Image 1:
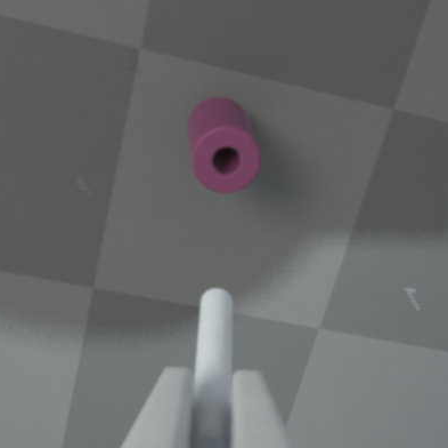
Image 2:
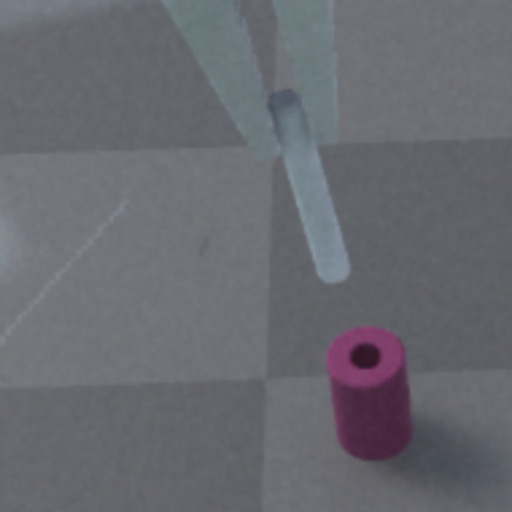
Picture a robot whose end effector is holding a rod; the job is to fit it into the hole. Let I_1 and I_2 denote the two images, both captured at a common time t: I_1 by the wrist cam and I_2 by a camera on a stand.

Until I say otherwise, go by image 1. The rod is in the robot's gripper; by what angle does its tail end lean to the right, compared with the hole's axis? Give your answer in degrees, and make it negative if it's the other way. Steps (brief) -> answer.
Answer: Tip at (216,300)
30 mm back along its center line: (210,427)
If it were straight, that would be at (237,431)
The difference has a component of 25.4 px to the left
At about 9.38 px/mm, that's 25.4 / 9.38 = 2.7 mm
Its tail end leans asin(2.7 / 30) = 5° that way, so its tip points to the right
Final answer: -5

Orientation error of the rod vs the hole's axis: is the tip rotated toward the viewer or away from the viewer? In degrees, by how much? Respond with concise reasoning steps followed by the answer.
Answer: Tip at (216,300)
30 mm back along its center line: (210,427)
If it were straight, that would be at (237,431)
The difference has a component of 9.1 px toward the viewer
At about 7.62 px/mm, that's 9.1 / 7.62 = 1.2 mm
Its tail end leans asin(1.2 / 30) = 2° that way, so its tip points away from the viewer
Final answer: away, 2°

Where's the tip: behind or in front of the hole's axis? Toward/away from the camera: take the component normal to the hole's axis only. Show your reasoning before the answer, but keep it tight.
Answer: Image 1: tip at (216,300), hole at (226,161)
Image 2: tip at (335,273), hole at (365,355)
Let g be the gap along the axis, d the offset away from image 1's camera, and s the offset to the right in image 1
s ≈ -5.6 mm
In image 1 it looks 17.7 mm out along the axis: 0.33 g + 0.94 d + 0.05 s = 17.7
In image 2 it looks 11.3 mm out along the axis: 0.62 g - 0.75 d + 0.25 s = 11.3
Solving: g = 30.6 mm, d = 8.4 mm
Final answer: behind
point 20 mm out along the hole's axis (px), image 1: (238,207)
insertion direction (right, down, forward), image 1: [-0.10, -0.49, 0.87]
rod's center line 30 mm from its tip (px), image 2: (290,120)
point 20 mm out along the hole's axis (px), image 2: (354,266)
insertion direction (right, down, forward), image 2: [-0.03, 0.58, 0.82]
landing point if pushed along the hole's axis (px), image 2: (353,411)
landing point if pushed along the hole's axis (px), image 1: (202,214)

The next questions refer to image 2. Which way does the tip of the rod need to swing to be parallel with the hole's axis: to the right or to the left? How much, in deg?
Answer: left, 6°

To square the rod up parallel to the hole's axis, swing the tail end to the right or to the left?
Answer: right
